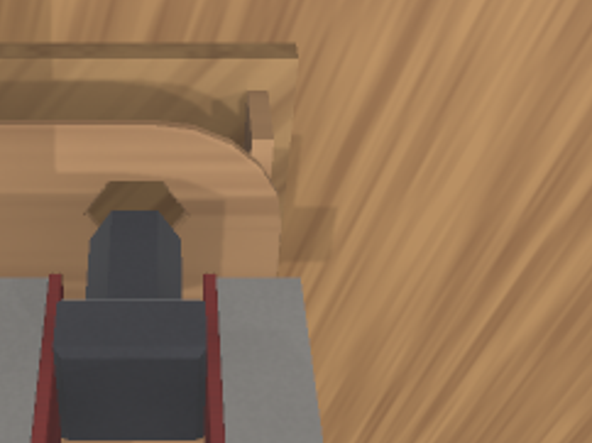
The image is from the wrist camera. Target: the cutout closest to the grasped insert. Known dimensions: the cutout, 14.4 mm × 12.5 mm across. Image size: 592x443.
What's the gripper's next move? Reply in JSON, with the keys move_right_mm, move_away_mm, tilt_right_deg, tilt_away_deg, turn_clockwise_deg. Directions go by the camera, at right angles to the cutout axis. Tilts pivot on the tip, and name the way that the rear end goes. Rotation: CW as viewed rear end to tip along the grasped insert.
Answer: {"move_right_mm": 0.0, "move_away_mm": 0.0, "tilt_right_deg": 0, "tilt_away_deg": 0, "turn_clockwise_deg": 0}

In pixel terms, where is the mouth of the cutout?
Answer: (136, 216)

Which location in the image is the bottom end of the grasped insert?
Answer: (135, 237)

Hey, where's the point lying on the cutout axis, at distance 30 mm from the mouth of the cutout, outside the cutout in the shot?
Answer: (131, 387)

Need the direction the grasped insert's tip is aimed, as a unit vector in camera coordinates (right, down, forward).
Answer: [0.00, -0.63, 0.78]

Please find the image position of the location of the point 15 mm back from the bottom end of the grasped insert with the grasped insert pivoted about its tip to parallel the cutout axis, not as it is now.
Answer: (133, 320)

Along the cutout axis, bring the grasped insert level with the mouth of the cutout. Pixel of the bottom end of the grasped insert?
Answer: (136, 216)
